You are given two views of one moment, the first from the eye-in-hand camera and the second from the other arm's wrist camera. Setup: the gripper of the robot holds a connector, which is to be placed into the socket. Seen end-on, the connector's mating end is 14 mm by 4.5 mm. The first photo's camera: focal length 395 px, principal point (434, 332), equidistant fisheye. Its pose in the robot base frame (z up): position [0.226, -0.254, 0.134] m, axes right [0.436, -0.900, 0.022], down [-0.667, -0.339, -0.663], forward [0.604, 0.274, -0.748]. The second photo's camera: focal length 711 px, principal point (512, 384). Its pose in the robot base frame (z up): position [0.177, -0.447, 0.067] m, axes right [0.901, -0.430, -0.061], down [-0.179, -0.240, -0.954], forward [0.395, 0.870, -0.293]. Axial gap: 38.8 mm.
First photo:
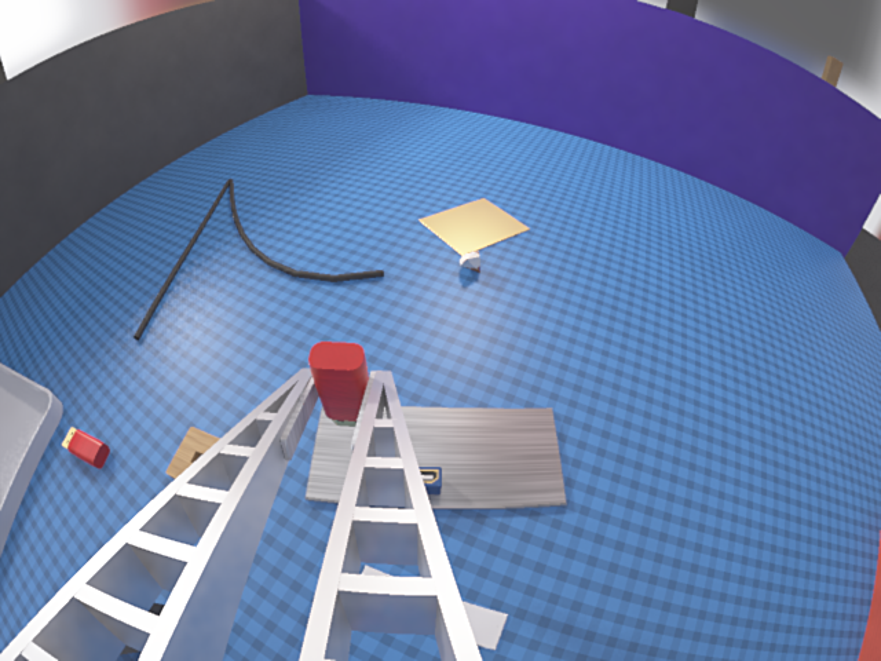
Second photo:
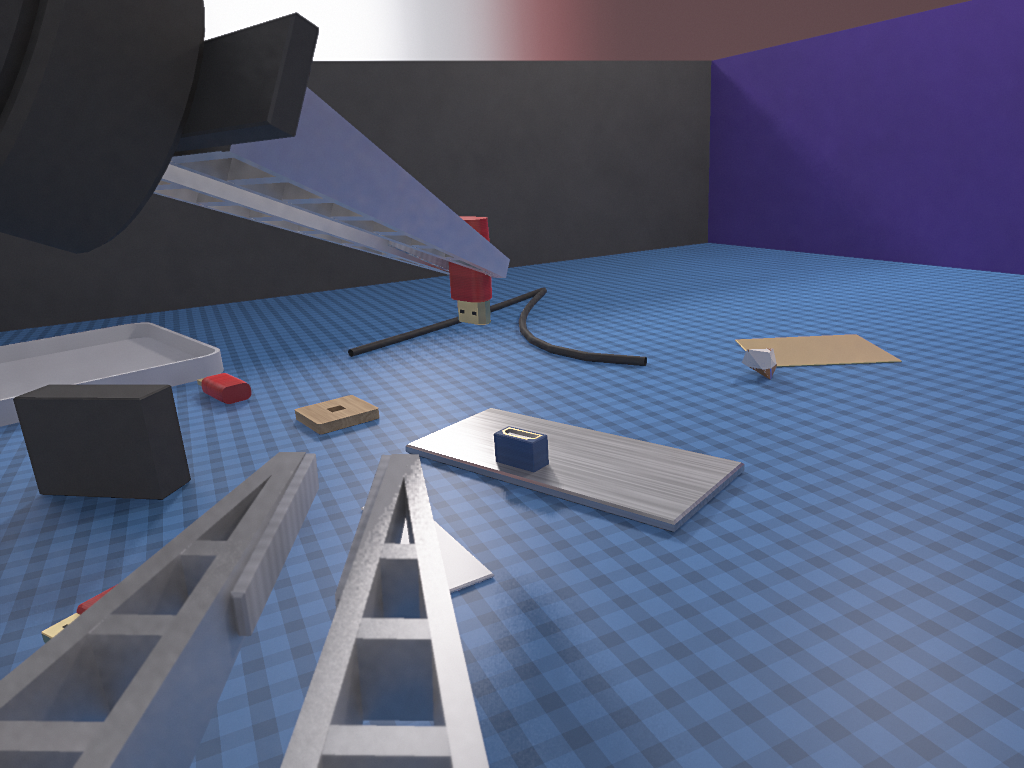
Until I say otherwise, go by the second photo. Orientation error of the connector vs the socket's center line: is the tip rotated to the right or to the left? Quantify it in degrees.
Left, 1 deg
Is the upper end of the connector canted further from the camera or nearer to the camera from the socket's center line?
Nearer
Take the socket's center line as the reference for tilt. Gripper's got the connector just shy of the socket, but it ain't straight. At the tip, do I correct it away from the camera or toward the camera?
Toward
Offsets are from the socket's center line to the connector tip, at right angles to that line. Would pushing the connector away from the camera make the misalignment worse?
Yes
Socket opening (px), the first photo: (419, 476)
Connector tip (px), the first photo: (351, 421)
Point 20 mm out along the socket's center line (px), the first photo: (419, 458)
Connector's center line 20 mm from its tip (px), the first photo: (344, 391)
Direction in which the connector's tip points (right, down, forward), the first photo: [-0.06, 0.65, 0.76]
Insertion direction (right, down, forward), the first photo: [-0.02, 0.66, 0.75]
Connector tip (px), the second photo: (472, 322)
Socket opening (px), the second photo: (520, 434)
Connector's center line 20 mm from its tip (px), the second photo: (469, 269)
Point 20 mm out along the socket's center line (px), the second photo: (517, 382)
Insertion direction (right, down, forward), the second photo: [0.06, 0.95, 0.29]
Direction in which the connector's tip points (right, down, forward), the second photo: [0.04, 0.94, 0.32]
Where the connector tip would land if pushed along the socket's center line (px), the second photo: (480, 418)
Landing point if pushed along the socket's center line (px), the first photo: (365, 463)
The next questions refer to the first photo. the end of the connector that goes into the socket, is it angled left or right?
left
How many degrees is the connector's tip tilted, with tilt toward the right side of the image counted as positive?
-2°
